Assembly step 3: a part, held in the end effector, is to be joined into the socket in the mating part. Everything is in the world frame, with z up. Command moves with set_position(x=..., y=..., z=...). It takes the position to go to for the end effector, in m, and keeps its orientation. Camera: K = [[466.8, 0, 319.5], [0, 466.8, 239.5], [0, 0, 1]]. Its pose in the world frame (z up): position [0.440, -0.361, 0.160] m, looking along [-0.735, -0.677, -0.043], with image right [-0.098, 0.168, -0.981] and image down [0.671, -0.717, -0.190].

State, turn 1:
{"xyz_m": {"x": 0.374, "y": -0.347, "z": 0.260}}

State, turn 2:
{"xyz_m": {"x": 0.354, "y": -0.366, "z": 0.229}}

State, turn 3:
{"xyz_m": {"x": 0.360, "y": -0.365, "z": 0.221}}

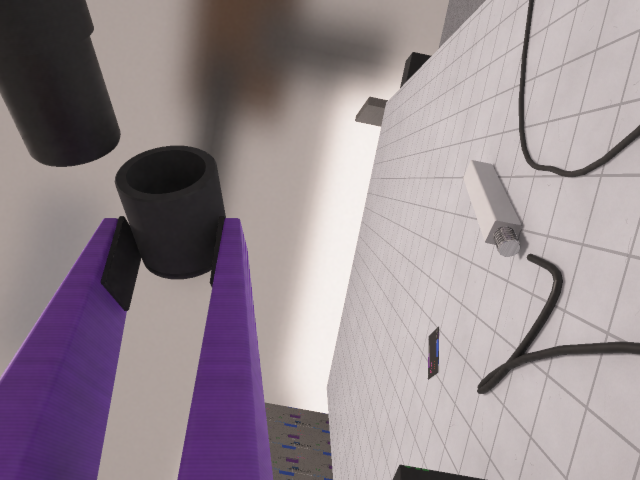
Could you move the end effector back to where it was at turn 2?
set_position(x=0.354, y=-0.366, z=0.229)

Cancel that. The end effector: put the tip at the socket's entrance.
set_position(x=0.351, y=-0.374, z=0.205)

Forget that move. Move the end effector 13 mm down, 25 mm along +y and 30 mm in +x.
set_position(x=0.390, y=-0.340, z=0.208)
